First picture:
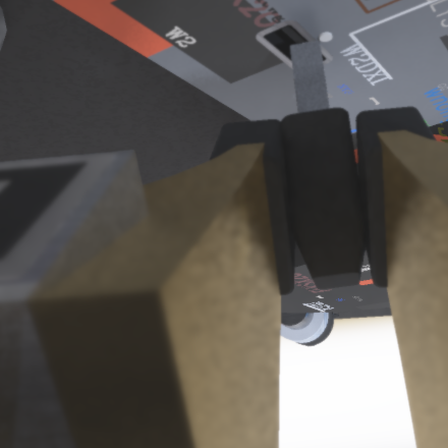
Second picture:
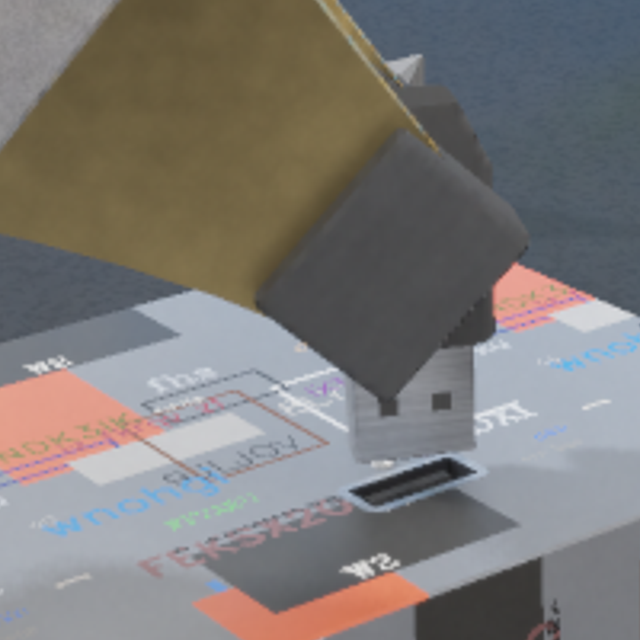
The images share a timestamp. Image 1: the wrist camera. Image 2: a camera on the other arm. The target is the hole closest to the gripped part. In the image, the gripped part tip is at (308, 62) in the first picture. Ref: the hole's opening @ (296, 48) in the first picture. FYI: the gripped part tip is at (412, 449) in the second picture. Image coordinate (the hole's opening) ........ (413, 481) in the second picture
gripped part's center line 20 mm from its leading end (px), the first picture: (324, 181)
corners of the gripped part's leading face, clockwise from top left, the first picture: (289, 44), (319, 39), (325, 79), (298, 83)
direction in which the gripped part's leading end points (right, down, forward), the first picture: [-0.10, -0.94, 0.34]
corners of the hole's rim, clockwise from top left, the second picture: (346, 491), (448, 456), (478, 472), (375, 508)
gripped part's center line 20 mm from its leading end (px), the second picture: (404, 253)
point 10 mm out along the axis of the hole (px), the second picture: (409, 387)
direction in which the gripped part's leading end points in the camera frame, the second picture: [0.02, 0.85, 0.53]
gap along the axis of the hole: 0.003 m
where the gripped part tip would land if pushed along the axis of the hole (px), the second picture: (413, 474)
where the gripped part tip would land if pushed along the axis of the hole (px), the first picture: (306, 47)

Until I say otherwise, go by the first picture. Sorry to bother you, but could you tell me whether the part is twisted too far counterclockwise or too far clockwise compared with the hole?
Clockwise

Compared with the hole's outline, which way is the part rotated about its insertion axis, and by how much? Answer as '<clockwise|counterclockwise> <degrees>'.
clockwise 23

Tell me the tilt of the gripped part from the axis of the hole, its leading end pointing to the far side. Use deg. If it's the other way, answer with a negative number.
0

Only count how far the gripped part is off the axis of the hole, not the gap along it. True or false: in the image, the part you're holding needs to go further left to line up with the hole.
True

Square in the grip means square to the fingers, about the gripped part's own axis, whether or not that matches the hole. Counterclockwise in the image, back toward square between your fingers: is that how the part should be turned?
No

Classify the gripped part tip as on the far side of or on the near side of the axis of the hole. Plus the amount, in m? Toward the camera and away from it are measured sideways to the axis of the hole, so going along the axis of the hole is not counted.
0.000 m
